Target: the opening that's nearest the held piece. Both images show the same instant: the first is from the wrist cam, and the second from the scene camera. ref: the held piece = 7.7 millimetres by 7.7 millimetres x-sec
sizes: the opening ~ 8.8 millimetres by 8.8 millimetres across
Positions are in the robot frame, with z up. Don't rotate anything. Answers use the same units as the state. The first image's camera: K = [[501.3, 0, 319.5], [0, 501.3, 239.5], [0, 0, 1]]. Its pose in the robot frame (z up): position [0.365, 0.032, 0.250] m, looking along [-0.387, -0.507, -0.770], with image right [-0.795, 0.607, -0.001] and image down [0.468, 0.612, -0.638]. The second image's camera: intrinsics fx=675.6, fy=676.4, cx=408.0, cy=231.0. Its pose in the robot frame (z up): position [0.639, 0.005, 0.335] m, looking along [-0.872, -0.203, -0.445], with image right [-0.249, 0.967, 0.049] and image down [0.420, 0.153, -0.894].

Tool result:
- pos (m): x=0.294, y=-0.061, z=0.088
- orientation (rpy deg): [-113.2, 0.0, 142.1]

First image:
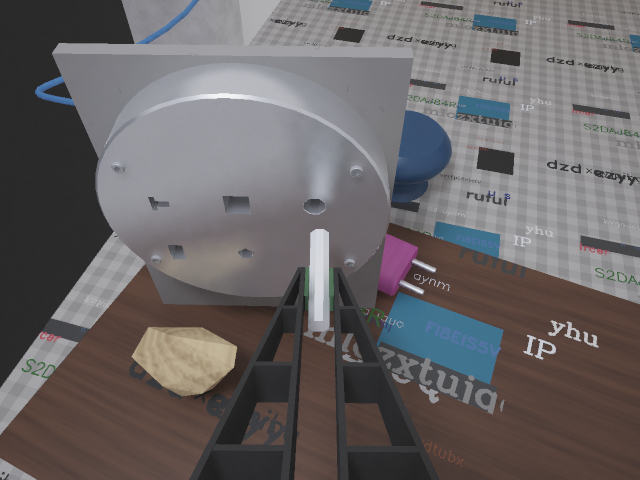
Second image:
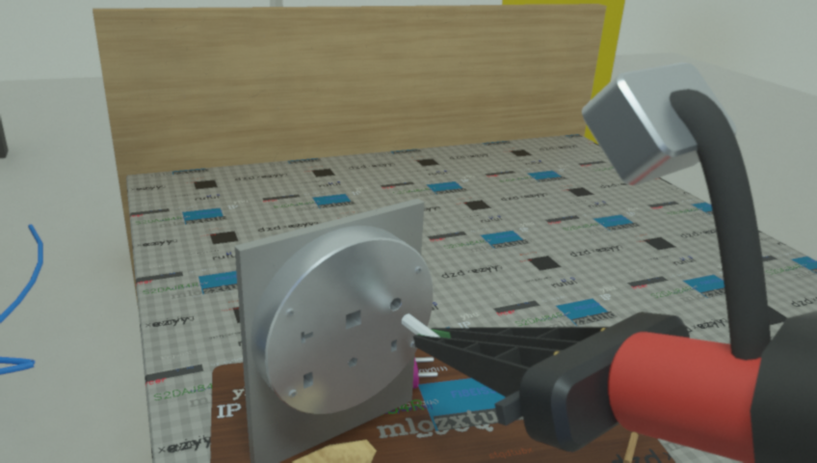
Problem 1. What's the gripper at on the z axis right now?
0.088 m
